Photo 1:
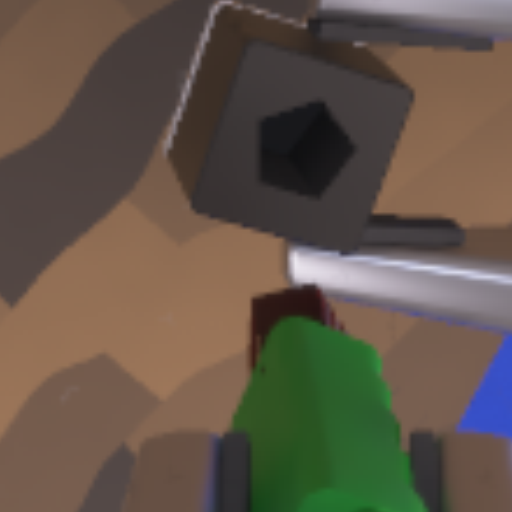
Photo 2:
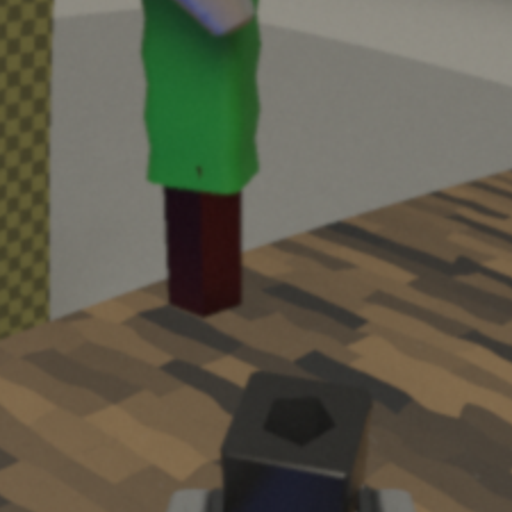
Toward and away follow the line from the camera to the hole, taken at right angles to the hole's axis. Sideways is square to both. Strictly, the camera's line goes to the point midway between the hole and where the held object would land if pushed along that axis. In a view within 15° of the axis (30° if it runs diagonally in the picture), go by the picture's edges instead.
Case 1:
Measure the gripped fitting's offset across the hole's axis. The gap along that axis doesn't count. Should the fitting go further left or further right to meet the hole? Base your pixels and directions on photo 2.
right
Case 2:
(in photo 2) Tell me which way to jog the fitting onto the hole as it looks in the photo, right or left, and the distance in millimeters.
Right, 12.5 millimeters
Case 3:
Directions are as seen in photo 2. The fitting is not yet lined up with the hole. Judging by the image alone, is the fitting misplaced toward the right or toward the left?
Toward the left
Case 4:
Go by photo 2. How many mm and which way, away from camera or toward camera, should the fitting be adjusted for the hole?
3.7 mm toward the camera.
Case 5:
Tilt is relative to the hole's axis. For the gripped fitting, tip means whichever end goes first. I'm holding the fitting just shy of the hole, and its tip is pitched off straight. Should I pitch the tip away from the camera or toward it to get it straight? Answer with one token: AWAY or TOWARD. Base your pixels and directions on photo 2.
AWAY
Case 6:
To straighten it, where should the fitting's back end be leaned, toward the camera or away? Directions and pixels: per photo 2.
It should be leaned toward the camera.
